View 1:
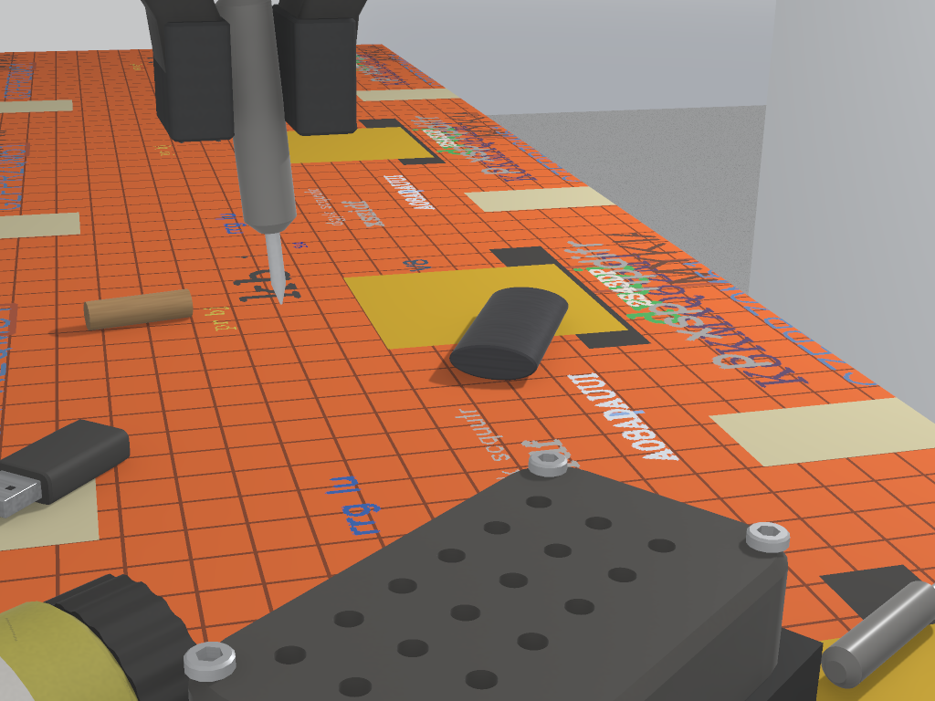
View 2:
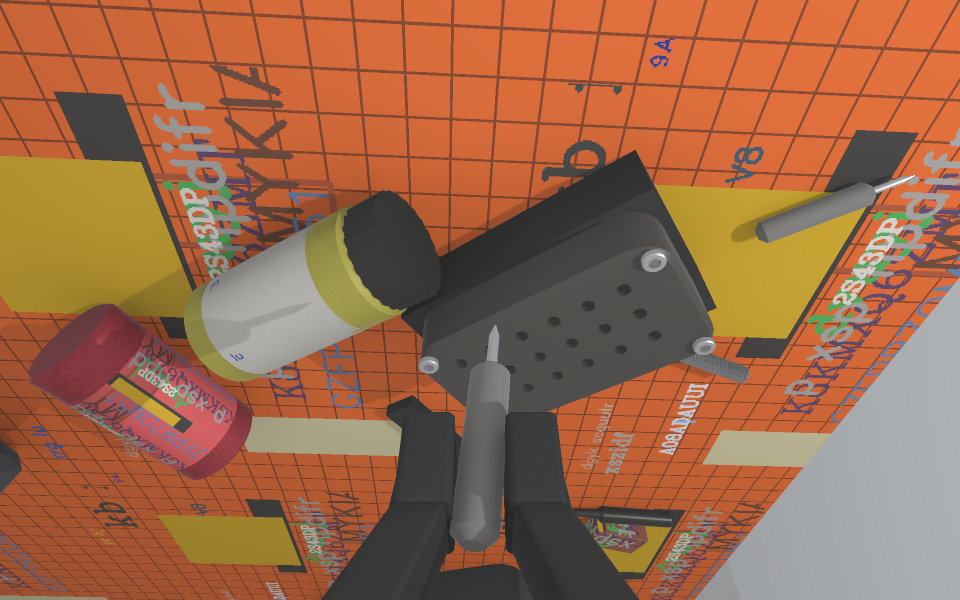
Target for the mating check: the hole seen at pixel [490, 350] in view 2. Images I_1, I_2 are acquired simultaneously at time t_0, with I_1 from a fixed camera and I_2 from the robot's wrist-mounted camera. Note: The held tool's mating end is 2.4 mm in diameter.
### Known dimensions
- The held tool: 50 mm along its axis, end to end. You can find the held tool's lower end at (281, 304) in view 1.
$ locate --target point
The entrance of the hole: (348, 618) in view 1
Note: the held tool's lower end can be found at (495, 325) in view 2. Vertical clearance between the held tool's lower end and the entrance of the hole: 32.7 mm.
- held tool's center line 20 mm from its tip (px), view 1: (266, 185)
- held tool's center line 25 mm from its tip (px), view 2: (486, 415)
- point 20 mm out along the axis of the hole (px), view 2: (491, 399)
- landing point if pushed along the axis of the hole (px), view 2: (492, 240)
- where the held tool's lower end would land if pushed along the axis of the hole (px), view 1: (286, 484)
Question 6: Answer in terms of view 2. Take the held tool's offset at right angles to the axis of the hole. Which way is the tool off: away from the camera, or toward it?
toward
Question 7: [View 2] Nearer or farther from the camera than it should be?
nearer
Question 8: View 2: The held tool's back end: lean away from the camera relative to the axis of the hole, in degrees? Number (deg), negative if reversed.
+0.2
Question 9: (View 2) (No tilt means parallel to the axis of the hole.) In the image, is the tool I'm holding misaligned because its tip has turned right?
Yes
